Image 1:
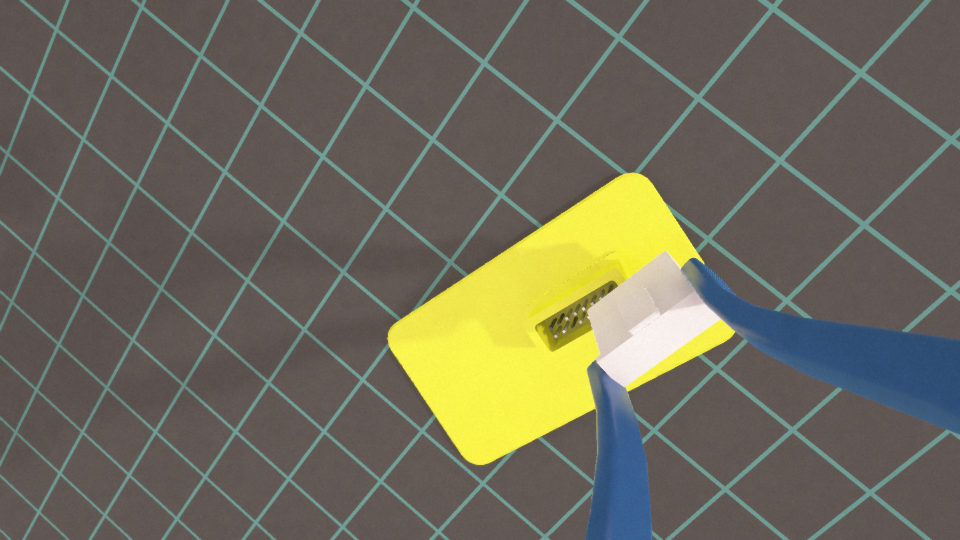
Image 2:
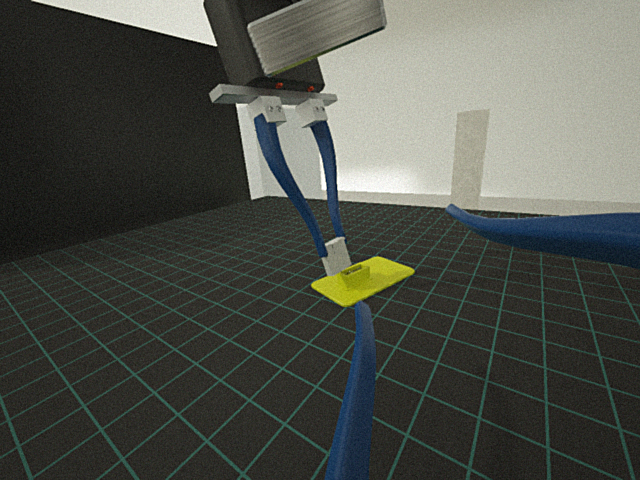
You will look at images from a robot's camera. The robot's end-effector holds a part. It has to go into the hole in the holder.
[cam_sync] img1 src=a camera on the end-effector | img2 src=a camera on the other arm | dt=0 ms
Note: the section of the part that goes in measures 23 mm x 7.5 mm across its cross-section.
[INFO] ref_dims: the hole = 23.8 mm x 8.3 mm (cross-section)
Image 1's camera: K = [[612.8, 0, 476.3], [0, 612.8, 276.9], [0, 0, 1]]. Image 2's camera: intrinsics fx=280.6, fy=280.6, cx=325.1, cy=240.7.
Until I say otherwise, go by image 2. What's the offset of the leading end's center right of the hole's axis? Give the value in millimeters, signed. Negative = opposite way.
-11.8

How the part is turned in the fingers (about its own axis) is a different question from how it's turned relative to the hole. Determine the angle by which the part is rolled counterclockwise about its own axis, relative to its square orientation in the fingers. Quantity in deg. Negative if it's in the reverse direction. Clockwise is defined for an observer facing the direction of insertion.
-11

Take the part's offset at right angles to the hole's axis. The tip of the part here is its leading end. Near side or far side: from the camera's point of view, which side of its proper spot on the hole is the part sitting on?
Near side

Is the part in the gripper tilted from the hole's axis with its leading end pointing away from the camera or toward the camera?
Toward

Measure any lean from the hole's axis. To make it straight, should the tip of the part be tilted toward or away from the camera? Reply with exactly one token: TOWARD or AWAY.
AWAY
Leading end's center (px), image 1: (634, 291)
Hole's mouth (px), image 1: (581, 317)
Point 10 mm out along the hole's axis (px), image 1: (576, 328)
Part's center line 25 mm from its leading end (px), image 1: (659, 339)
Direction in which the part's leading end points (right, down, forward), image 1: [0.05, -0.35, 0.93]
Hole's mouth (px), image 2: (353, 269)
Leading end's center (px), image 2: (339, 270)
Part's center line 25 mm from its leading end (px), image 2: (330, 242)
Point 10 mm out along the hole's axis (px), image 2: (353, 258)
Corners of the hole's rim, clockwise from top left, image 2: (340, 272), (360, 263), (366, 266), (346, 275)
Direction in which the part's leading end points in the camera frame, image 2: [0.30, 0.93, 0.19]
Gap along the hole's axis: 4.1 mm
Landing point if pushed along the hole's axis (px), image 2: (340, 274)
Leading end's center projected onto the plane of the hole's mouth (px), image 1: (635, 287)
